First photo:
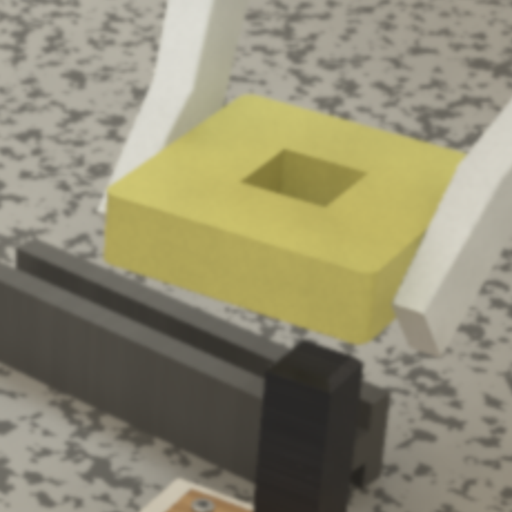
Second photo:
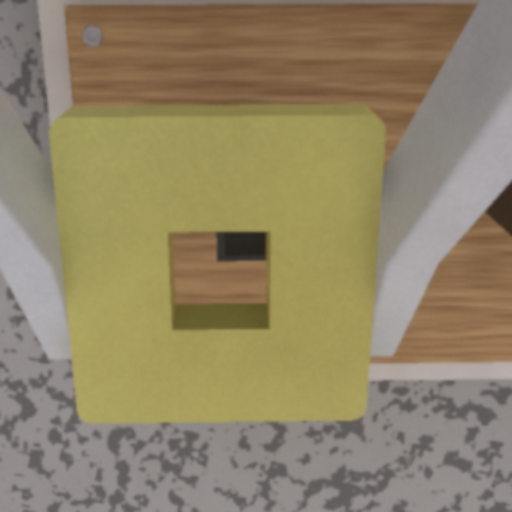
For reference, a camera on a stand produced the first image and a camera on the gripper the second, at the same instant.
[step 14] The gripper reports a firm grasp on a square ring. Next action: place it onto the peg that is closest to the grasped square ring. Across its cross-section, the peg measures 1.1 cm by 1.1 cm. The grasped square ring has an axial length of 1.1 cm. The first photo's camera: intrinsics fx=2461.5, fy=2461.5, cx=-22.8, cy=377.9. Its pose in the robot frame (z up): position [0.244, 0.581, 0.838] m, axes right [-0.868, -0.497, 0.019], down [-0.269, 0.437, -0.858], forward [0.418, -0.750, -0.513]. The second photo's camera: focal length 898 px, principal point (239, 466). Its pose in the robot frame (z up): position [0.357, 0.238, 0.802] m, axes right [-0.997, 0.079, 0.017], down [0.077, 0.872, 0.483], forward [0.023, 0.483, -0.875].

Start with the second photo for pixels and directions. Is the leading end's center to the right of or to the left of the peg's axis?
Left

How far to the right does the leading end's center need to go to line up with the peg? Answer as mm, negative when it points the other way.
4.8

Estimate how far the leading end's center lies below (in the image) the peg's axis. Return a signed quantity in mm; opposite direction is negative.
-0.2

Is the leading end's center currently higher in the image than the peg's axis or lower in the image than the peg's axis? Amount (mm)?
Higher, 0.2 mm

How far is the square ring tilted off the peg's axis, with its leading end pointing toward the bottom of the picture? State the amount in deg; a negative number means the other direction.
0
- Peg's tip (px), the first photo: (315, 358)
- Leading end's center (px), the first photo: (297, 246)
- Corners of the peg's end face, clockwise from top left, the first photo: (278, 361), (303, 339), (352, 355), (327, 378)
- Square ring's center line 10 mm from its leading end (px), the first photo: (303, 186)
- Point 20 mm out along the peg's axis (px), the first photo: (327, 240)
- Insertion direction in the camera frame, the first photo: [-0.02, 0.86, 0.51]
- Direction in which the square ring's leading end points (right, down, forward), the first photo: [-0.02, 0.86, 0.51]
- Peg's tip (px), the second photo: (249, 230)
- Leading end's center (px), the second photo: (220, 258)
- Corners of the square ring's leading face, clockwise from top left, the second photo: (61, 105), (373, 103), (355, 389), (88, 392)
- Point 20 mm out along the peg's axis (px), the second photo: (253, 265)
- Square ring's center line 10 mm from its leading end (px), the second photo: (220, 278)
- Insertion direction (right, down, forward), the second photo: [-0.02, -0.48, 0.88]
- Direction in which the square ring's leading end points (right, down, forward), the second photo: [-0.02, -0.48, 0.88]
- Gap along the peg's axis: 17.4 mm
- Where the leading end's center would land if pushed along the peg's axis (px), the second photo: (220, 229)
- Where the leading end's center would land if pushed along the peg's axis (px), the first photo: (288, 348)
